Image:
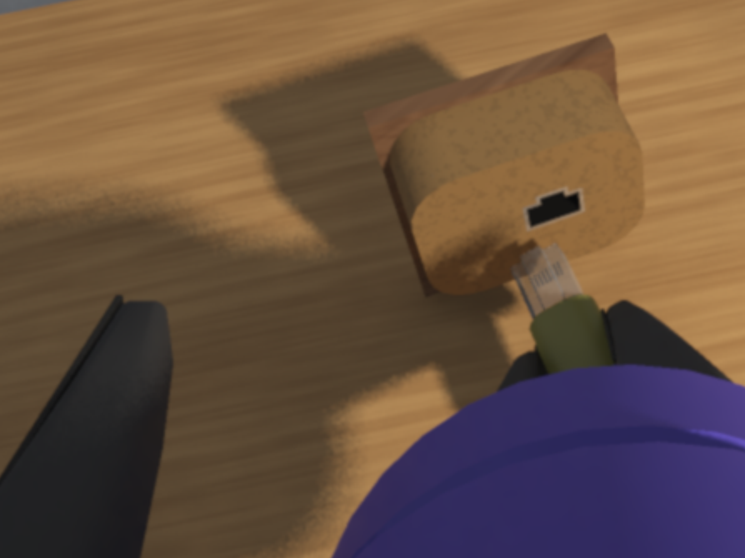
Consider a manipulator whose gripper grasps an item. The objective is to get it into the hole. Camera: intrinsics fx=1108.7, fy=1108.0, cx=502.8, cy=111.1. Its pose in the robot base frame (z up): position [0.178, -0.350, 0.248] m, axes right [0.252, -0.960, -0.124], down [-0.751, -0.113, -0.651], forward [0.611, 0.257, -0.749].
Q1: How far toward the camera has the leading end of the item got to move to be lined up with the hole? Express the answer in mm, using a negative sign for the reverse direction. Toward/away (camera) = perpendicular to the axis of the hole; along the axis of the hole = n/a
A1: 5

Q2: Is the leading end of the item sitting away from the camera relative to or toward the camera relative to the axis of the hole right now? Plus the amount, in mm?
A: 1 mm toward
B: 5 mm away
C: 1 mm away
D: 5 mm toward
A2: B

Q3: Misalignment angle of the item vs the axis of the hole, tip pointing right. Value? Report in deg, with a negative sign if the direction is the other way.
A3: -2
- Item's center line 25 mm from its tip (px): (580, 353)
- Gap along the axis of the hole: 8 mm

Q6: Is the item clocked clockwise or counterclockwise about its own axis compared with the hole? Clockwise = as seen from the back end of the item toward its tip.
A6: Counterclockwise

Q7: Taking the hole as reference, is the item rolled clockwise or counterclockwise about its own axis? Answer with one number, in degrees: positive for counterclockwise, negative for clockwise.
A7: 15

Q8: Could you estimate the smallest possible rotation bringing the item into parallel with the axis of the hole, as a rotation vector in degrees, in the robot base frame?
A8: [0, 0, -2]
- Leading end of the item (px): (537, 261)
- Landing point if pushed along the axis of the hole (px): (526, 235)

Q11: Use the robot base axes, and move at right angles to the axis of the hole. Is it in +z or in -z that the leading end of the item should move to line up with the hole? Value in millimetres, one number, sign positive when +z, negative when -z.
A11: 6
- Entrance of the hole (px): (554, 209)
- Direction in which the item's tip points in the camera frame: [-0.34, -0.68, 0.65]
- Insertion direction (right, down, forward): [-0.31, -0.69, 0.65]
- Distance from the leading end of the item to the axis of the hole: 9 mm
